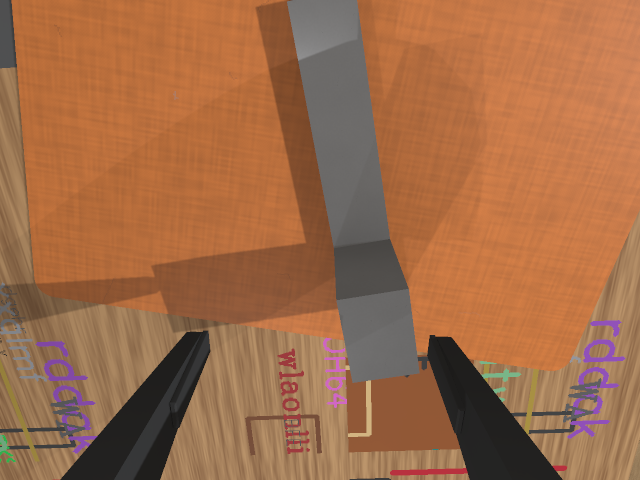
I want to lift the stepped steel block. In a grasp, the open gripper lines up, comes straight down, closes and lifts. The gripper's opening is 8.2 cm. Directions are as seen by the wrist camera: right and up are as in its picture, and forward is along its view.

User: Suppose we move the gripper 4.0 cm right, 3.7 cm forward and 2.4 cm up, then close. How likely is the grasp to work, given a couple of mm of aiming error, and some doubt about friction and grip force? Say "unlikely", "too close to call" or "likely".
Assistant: too close to call

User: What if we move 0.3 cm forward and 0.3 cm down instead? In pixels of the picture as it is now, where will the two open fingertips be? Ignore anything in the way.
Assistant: (211, 347) and (426, 351)

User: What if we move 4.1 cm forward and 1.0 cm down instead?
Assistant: (231, 342) and (406, 345)

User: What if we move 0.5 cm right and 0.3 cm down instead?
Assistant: (222, 349) and (440, 353)
